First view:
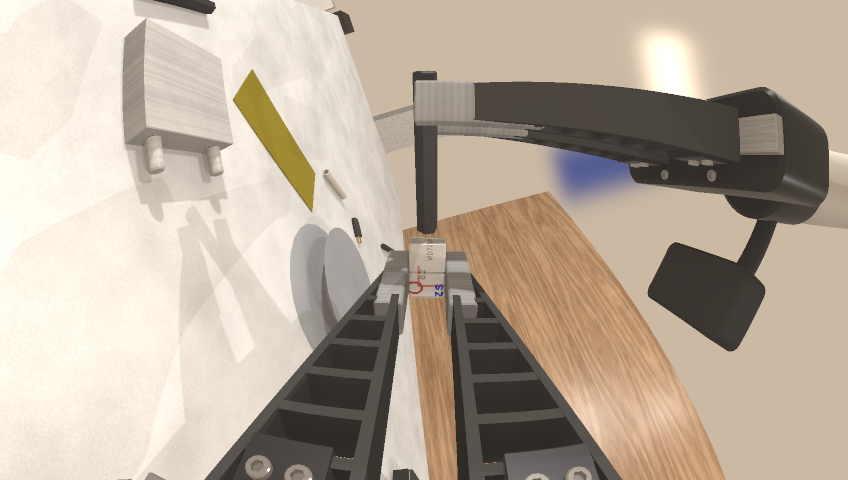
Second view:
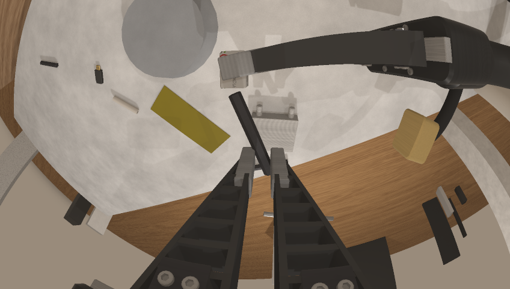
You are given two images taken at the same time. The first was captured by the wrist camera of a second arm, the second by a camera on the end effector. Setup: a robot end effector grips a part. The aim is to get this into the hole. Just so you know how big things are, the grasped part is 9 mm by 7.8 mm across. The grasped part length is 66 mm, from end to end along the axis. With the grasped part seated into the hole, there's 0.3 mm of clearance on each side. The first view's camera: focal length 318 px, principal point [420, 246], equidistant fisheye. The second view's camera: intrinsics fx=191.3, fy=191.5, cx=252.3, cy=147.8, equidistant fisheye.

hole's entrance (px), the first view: [427, 240]
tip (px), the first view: [427, 229]
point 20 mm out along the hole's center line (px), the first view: [428, 194]
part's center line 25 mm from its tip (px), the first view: [426, 176]
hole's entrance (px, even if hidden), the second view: [234, 87]
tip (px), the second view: [234, 93]
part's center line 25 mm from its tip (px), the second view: [248, 126]
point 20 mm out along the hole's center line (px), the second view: [235, 115]
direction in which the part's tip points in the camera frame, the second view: [-0.39, -0.85, -0.37]
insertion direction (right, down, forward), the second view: [0.00, -0.91, -0.41]
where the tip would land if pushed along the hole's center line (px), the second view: [234, 87]
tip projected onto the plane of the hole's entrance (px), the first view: [427, 240]
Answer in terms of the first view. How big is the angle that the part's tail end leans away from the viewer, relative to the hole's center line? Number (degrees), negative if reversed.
-22.8
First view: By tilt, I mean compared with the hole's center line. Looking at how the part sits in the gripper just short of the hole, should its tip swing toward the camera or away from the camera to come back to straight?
Its tip should swing 22.8° toward the camera.
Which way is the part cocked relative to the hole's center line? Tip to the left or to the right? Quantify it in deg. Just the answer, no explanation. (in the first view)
1.4 degrees right
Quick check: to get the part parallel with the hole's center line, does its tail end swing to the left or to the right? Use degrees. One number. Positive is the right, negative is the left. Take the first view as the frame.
+1.4
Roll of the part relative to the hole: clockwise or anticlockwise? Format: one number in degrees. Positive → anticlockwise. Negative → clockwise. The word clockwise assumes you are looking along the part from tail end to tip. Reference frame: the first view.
-13.2
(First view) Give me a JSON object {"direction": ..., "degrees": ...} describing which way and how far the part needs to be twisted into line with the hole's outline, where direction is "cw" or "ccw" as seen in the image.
{"direction": "ccw", "degrees": 13.2}
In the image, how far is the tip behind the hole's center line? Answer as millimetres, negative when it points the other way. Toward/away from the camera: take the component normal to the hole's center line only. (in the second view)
+0.4
